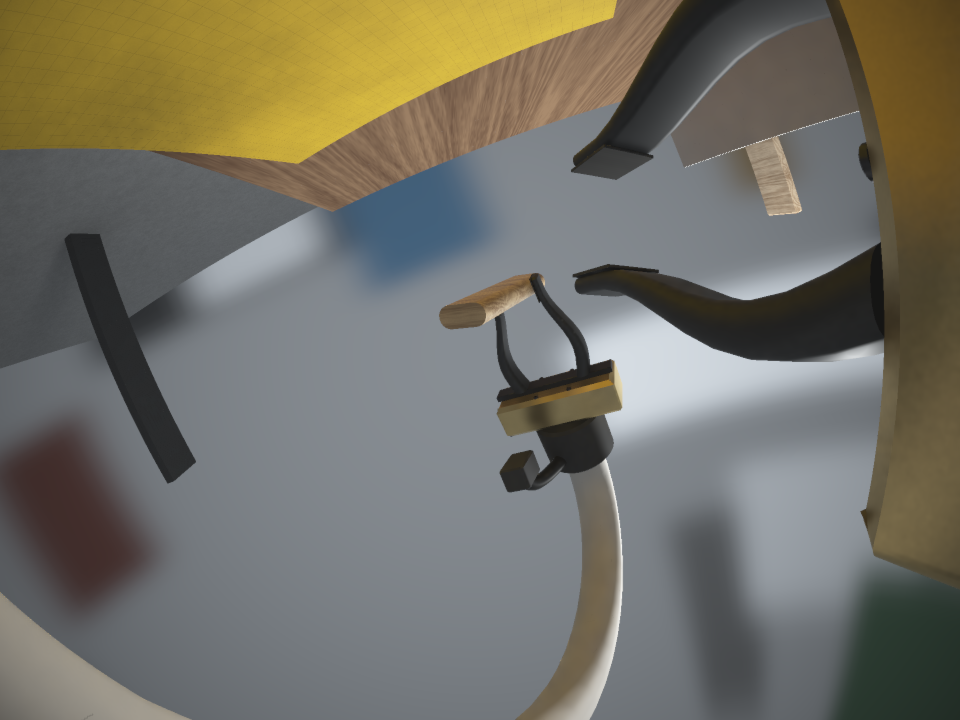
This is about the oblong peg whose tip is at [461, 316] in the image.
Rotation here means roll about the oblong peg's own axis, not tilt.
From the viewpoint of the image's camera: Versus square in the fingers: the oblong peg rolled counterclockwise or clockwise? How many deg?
11° clockwise
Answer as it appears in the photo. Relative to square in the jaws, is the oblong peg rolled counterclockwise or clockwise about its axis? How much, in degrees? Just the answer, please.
11° clockwise
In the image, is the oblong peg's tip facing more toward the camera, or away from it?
toward
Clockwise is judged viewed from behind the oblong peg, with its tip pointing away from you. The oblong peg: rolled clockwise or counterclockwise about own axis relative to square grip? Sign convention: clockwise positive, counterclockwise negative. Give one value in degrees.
-11
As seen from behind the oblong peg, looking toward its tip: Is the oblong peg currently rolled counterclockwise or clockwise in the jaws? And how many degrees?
11° counterclockwise
